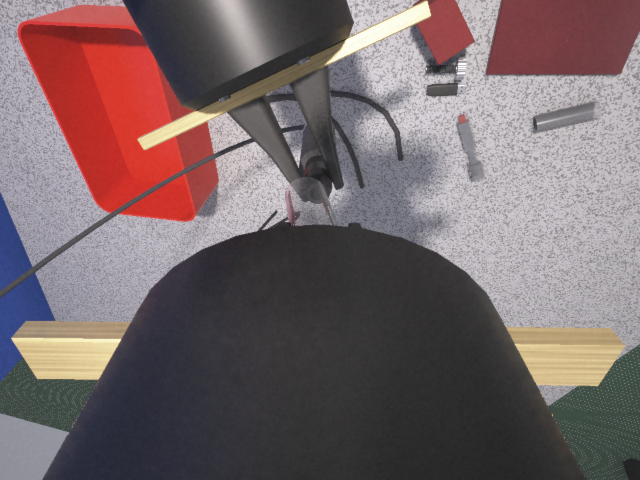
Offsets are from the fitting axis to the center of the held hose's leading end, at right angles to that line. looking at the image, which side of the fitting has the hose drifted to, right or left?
left
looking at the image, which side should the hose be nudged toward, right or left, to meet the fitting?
right
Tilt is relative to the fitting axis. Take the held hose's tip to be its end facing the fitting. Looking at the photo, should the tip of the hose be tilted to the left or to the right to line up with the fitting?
To the right.
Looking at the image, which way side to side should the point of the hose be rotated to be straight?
Right
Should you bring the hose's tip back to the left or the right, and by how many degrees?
The right, 9°
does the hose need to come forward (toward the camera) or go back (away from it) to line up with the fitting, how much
back, 7 mm
